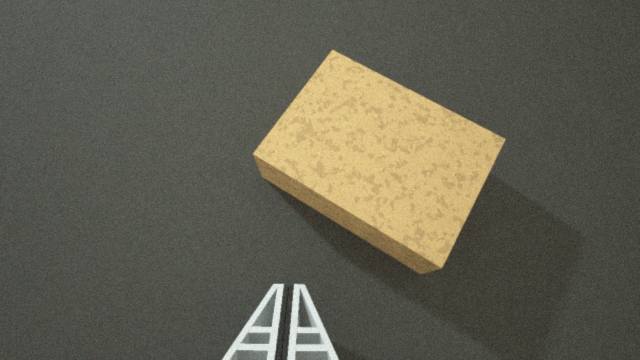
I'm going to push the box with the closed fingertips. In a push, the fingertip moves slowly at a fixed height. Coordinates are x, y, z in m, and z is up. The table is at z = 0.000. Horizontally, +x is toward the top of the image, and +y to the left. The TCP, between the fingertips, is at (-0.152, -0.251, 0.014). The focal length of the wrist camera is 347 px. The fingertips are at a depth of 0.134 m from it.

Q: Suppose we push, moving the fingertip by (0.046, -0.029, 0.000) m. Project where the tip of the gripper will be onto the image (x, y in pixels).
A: (359, 184)

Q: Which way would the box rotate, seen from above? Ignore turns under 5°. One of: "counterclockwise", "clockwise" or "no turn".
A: no turn

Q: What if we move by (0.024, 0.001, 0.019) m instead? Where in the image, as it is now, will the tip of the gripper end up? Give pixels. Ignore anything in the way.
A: (284, 225)

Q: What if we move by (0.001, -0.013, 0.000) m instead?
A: (323, 294)
